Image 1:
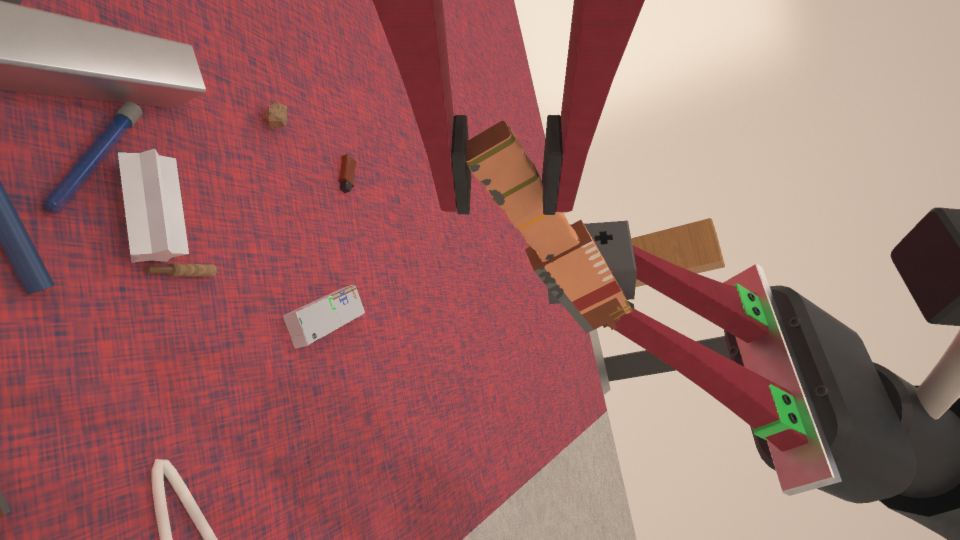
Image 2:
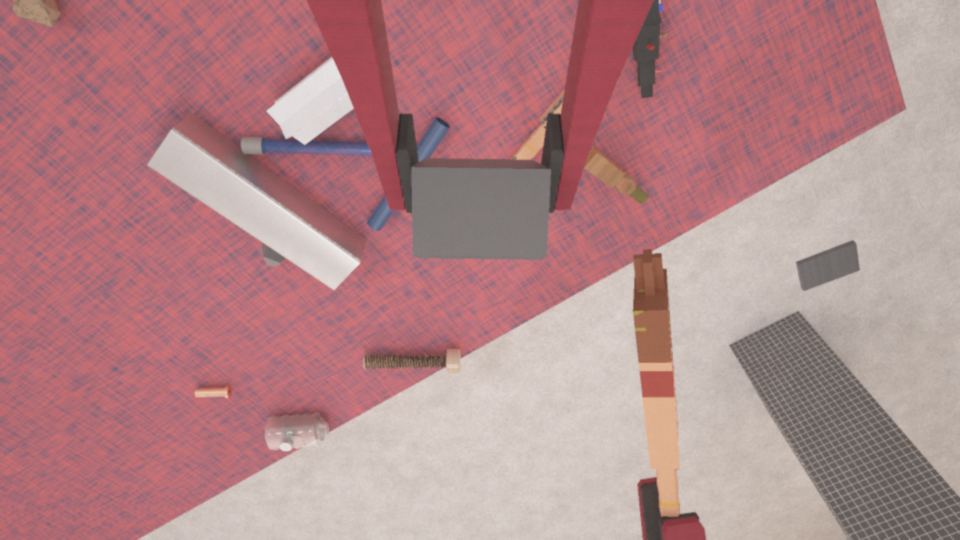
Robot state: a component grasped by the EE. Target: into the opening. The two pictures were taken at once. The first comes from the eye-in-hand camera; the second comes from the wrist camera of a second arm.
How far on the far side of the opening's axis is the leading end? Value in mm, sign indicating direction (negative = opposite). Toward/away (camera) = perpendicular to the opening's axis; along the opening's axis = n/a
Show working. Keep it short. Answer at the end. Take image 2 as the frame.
Image 2: leading end at (647, 255), opening at (460, 249)
Image 1: leading end at (611, 321), opening at (603, 237)
Let g be the gap along the axis, d the offset away from image 2's camera, and s the offset to the right in image 2
s ≈ 35.8 mm
In image 2 it looks 1.0 mm out along the axis: 0.98 g - 0.2 d + 0.03 s = 1.0
In image 1 it looks 2.7 mm across the axis (right is positive): -0.97 d + 0.25 s = 2.7
Solving: g = 1.2 mm, d = 6.4 mm
Answer: +6.4
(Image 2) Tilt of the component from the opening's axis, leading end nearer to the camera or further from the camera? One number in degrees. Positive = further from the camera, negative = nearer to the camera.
-18
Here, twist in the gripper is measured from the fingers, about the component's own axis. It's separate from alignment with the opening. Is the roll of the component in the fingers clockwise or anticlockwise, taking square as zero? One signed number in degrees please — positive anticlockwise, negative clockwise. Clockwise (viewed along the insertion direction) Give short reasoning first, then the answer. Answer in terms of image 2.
Across its leading end, its midline runs from (633, 256) to (661, 254)
Square in the fingers, that would run from (633, 259) to (660, 252)
So it's rolled about 20° anticlockwise
Answer: +20
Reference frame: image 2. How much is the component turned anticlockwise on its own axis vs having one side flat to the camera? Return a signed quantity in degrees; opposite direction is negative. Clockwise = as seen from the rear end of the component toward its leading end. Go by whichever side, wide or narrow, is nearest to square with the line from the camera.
+3
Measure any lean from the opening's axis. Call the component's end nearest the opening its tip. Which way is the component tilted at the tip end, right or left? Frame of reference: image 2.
Left
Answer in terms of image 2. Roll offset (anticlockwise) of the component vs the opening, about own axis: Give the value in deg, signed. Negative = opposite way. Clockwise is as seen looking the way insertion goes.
+17
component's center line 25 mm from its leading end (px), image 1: (589, 290)
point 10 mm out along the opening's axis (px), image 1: (603, 217)
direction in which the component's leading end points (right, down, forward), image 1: [0.42, 0.41, 0.81]
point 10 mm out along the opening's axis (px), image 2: (460, 299)
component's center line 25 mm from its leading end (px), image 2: (656, 354)
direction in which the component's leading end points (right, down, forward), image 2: [-0.22, -0.84, -0.49]
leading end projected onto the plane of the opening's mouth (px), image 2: (647, 250)
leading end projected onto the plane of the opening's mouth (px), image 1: (611, 323)
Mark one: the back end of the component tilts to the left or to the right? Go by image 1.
left
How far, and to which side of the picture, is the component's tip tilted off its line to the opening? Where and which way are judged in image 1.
14° to the right
